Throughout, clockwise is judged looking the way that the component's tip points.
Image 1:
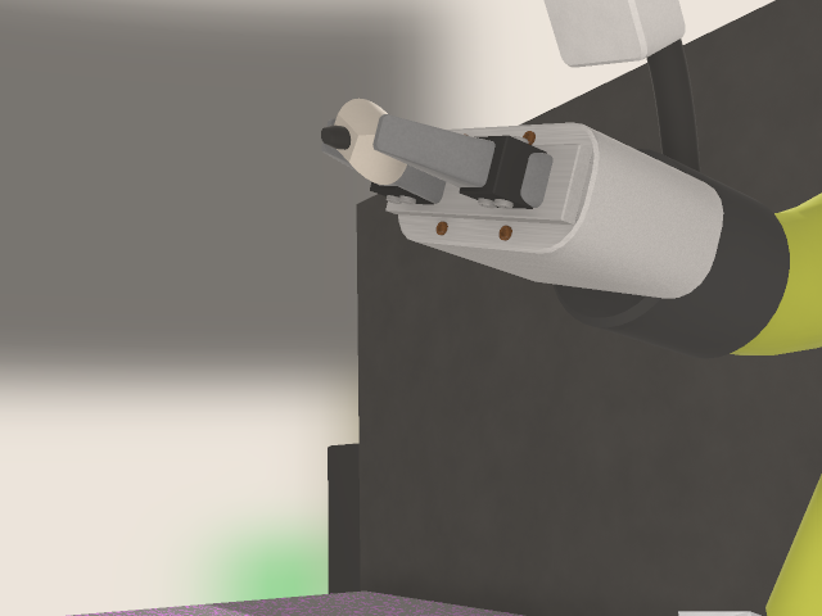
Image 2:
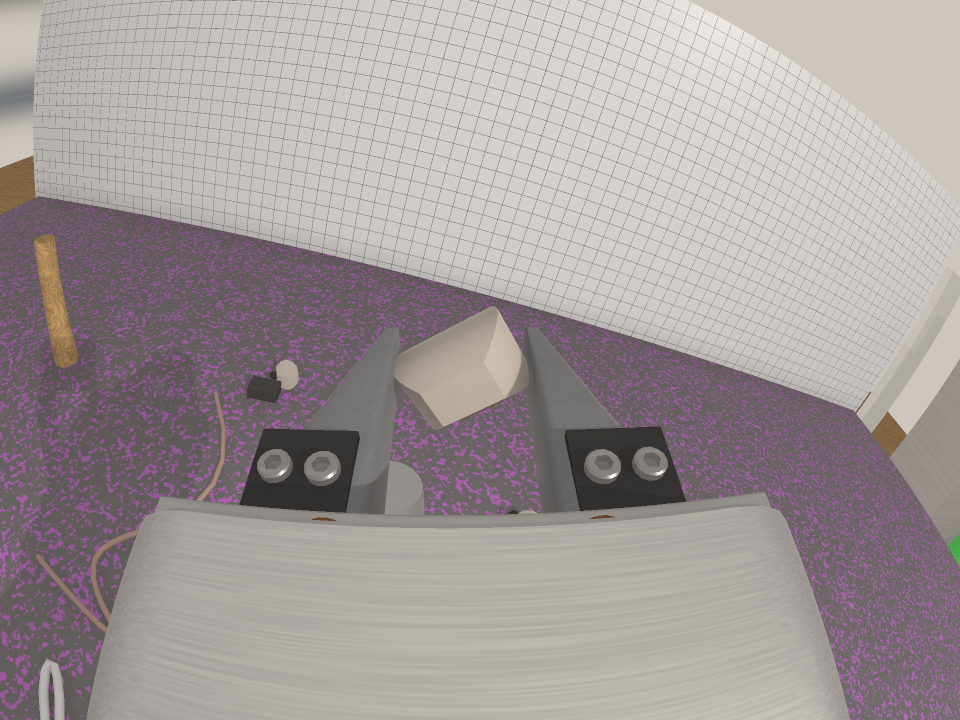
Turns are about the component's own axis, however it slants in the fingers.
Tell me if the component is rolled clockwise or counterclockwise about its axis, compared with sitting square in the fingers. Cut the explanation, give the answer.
Counterclockwise
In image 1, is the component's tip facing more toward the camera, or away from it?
Toward
